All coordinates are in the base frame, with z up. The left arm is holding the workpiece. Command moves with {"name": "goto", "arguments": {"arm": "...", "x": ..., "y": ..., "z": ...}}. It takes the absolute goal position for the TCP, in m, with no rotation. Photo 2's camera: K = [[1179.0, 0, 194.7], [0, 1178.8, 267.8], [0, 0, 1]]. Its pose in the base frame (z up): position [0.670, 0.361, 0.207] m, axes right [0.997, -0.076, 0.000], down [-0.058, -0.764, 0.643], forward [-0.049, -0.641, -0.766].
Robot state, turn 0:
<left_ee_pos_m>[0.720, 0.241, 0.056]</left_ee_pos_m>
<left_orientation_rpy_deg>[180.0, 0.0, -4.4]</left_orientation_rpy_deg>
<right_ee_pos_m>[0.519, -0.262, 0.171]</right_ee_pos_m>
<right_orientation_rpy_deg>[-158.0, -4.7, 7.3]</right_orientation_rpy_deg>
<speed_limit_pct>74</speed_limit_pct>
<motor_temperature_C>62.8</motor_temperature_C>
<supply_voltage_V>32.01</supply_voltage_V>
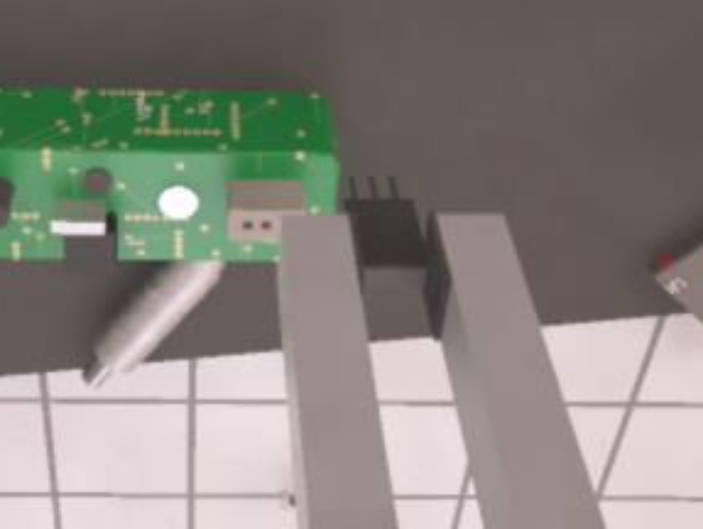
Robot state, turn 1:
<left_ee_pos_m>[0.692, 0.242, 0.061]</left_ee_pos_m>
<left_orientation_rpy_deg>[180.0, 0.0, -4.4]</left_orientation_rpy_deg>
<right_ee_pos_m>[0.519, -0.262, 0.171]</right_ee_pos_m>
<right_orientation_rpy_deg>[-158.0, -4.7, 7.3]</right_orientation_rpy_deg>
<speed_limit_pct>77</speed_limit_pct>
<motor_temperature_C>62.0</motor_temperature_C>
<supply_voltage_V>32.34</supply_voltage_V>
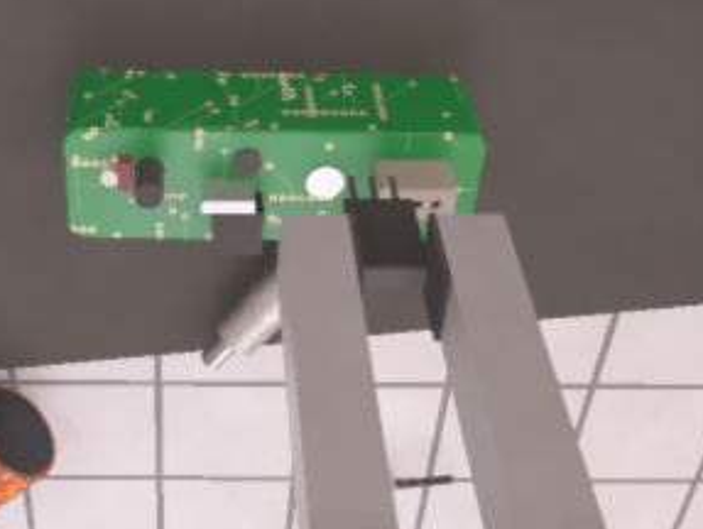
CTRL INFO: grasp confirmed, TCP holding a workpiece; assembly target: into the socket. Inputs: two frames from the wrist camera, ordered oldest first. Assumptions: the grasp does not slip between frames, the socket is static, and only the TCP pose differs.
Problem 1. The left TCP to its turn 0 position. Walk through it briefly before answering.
Now at [0.692, 0.242, 0.061]
Move by [0.028, -0.001, -0.005]
x: 0.692 + 0.028 = 0.720
y: 0.242 - 0.001 = 0.241
z: 0.061 - 0.005 = 0.056
Answer: {"name": "goto", "arguments": {"arm": "left", "x": 0.720, "y": 0.241, "z": 0.056}}
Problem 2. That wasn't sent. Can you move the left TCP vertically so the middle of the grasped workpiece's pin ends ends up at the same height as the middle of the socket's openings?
{"name": "goto", "arguments": {"arm": "left", "x": 0.692, "y": 0.242, "z": 0.051}}
